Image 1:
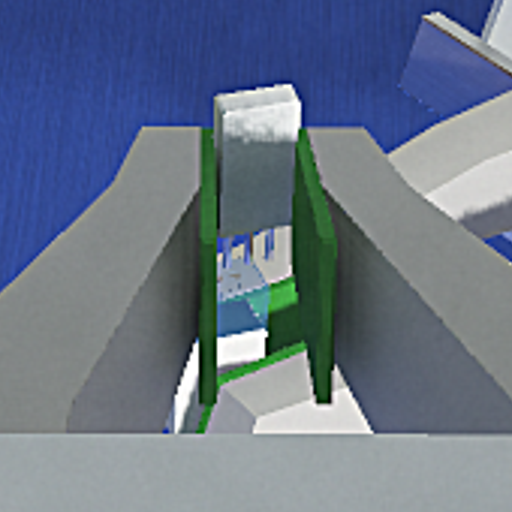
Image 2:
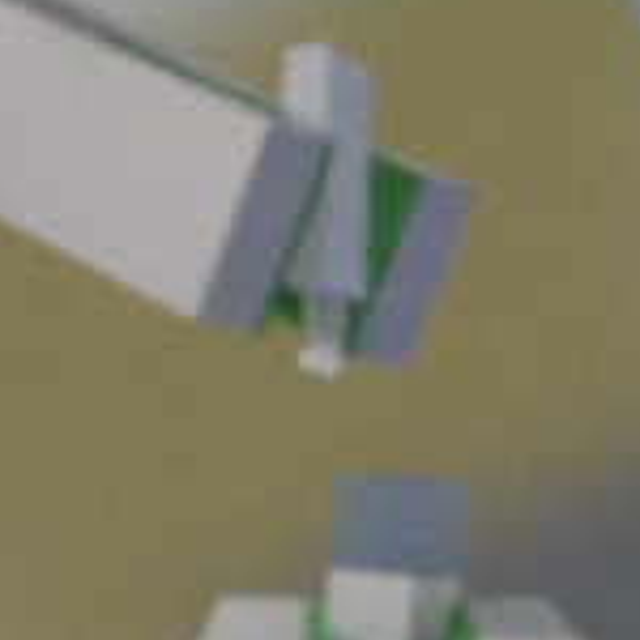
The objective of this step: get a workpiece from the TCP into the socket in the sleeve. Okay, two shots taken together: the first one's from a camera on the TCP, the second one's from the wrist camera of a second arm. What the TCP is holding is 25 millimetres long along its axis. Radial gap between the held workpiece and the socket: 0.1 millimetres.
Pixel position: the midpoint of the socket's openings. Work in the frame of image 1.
[216, 278]
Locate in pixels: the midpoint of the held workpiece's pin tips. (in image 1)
[247, 261]
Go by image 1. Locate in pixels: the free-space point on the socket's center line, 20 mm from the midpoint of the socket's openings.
[225, 145]
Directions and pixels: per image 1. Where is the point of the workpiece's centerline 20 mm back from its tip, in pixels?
[255, 131]
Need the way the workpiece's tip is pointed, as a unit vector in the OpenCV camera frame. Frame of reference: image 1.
[-0.03, 0.77, 0.63]
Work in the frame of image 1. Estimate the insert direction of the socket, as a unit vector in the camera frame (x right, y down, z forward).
[-0.05, 0.83, 0.56]
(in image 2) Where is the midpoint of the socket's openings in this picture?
[404, 480]
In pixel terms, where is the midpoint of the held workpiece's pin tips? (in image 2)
[322, 370]
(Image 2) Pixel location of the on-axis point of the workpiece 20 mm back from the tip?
[327, 119]
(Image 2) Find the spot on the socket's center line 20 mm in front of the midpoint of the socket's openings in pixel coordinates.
[425, 222]
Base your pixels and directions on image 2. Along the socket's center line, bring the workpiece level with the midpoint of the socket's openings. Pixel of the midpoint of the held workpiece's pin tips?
[313, 473]
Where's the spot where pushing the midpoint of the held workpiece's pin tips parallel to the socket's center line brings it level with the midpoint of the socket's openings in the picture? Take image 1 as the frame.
[243, 314]
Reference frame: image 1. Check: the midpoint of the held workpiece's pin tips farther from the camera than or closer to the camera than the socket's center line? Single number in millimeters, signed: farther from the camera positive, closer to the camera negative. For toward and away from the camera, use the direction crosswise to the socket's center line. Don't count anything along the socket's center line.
-6.3
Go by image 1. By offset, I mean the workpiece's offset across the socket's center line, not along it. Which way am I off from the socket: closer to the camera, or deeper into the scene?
Closer to the camera.
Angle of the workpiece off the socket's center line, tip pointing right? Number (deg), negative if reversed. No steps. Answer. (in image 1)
1
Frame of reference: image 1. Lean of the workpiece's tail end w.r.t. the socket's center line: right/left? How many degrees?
Left, 1 deg
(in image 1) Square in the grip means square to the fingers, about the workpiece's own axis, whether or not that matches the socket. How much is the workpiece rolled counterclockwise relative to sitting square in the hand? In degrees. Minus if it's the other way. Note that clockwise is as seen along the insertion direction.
16
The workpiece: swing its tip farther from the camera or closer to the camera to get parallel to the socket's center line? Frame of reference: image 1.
Closer
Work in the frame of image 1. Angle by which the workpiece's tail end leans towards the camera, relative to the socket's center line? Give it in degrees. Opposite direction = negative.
5
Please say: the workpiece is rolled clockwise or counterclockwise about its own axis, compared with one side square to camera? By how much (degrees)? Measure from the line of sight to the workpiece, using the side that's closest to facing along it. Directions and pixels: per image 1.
Counterclockwise, 20 deg
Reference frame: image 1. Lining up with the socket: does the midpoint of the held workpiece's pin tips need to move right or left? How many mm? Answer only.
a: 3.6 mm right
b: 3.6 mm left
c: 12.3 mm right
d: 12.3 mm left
b
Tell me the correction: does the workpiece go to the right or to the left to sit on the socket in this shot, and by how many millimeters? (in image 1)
To the left, 3.6 millimeters
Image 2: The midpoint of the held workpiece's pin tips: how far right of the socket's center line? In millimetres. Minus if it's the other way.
-7.1
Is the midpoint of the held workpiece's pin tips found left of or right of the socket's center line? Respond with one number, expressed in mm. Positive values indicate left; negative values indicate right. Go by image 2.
7.1
